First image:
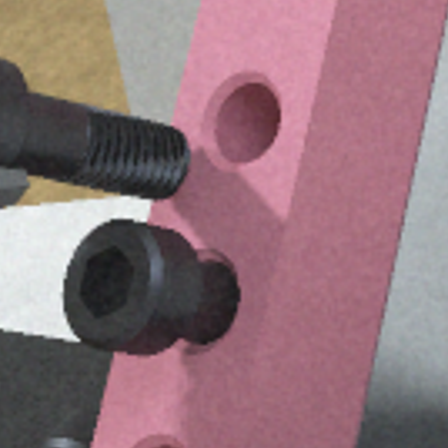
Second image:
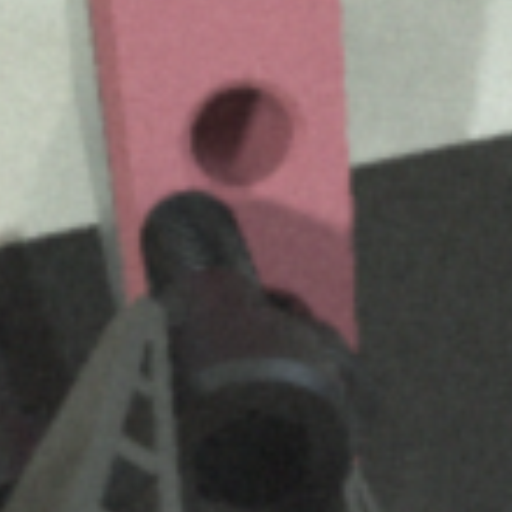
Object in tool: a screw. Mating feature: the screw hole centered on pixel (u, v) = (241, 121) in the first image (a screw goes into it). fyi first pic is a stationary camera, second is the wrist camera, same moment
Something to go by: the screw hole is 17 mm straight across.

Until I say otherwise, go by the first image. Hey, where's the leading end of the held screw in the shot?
(164, 163)
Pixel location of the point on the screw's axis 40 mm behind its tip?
(13, 129)
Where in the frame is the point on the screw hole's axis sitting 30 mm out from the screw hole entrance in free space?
(144, 90)
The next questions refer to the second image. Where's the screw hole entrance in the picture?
(244, 141)
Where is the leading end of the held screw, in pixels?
(188, 233)
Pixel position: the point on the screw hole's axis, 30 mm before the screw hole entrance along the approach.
(296, 207)
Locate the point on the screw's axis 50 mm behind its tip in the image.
(238, 411)
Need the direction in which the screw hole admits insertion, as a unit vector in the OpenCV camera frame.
[-0.22, -0.41, 0.88]
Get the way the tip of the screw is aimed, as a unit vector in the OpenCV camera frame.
[-0.15, -0.45, 0.88]
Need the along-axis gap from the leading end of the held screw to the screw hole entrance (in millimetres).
6.7 mm
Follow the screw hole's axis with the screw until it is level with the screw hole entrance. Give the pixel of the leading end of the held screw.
(180, 218)
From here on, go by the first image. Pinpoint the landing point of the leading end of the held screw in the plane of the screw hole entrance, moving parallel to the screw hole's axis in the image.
(185, 169)
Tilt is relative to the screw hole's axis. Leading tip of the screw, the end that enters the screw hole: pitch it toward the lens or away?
Away
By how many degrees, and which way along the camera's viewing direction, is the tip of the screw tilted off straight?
4° toward the camera
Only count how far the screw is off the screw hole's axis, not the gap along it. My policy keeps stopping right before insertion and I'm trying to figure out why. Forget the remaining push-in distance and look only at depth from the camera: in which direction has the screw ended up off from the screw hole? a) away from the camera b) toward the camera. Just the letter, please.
a
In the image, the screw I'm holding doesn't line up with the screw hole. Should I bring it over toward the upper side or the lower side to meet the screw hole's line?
upper
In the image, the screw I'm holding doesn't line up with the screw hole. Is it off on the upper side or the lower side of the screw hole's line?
lower
